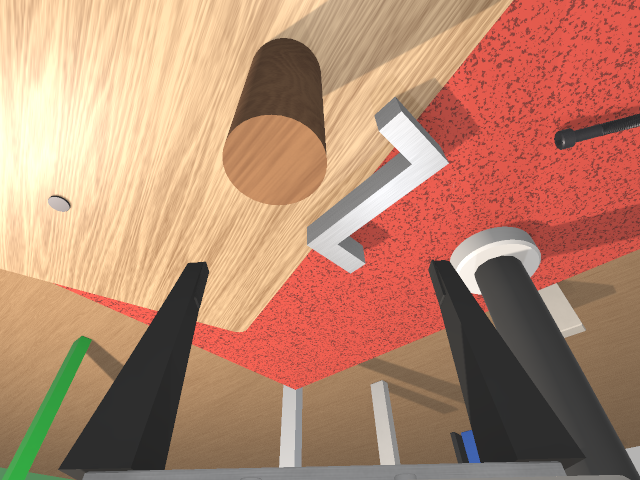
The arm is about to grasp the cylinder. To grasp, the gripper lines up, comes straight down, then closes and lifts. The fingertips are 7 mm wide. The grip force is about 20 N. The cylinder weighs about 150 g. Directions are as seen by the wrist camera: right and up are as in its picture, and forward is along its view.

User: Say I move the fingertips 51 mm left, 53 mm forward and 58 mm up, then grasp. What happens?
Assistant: A finger hits the cylinder on the way in.

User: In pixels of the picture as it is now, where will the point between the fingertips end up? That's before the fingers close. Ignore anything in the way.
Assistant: (228, 156)

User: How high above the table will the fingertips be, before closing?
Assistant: 91 mm

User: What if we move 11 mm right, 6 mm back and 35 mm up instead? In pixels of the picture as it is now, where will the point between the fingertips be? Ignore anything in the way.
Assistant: (348, 179)

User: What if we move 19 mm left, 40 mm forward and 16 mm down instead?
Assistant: (284, 289)
